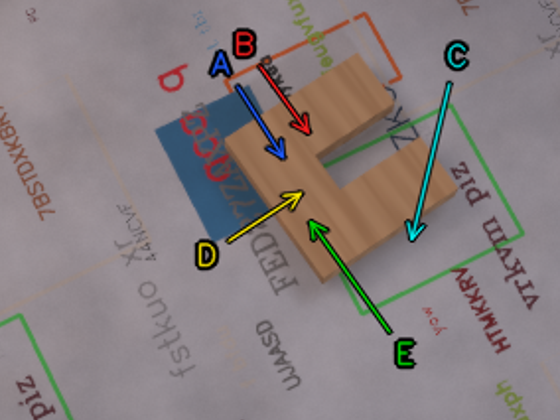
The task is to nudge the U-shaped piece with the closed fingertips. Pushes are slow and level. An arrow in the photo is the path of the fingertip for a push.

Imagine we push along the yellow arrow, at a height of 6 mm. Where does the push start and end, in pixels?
From (228, 240) to (300, 193)

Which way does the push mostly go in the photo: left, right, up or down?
right

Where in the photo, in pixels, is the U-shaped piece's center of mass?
(335, 170)

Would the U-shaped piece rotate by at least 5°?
No.
